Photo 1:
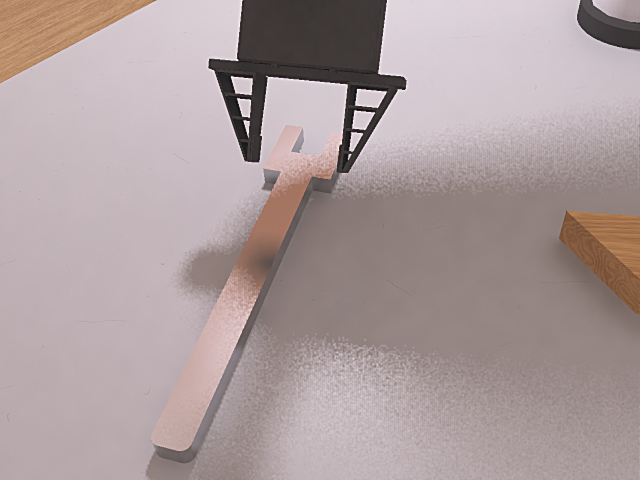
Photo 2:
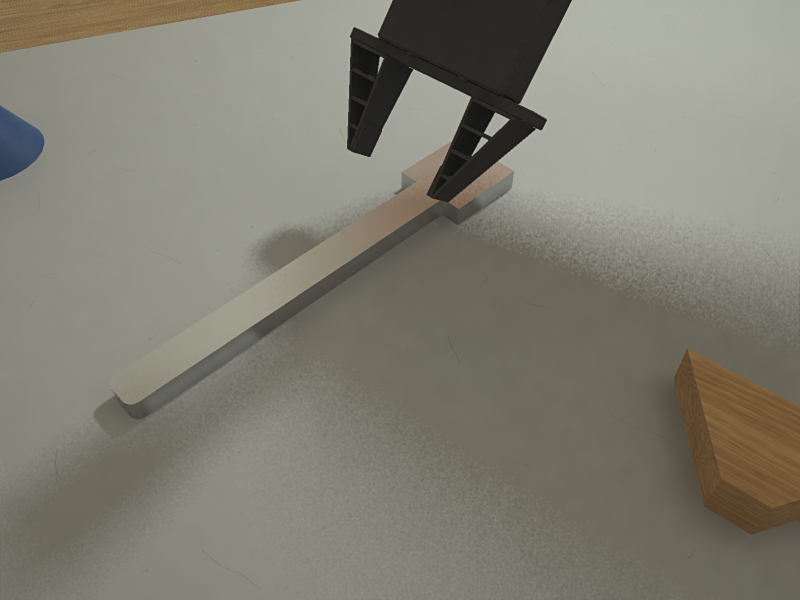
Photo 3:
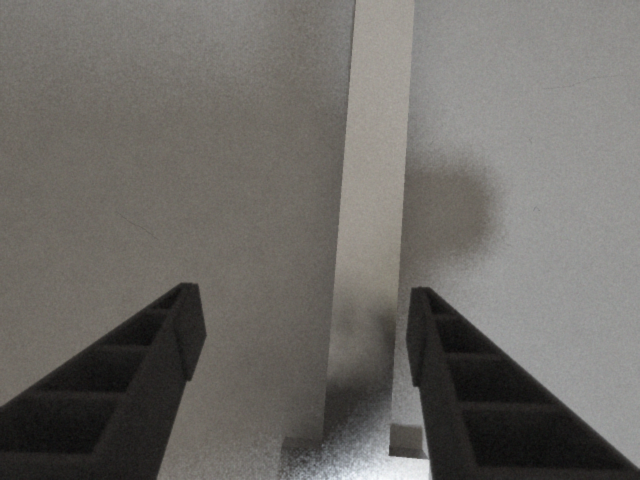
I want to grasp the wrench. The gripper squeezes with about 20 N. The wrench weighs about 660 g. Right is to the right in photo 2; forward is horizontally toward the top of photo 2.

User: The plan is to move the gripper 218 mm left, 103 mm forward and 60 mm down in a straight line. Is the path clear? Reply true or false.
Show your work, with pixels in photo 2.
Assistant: Path of the gripper's tip: (396, 175) to (74, 149)
Height above the table: 59 mm to -1 mm
After 223 mm, a finger hits the table at (88, 136).
Answer: false
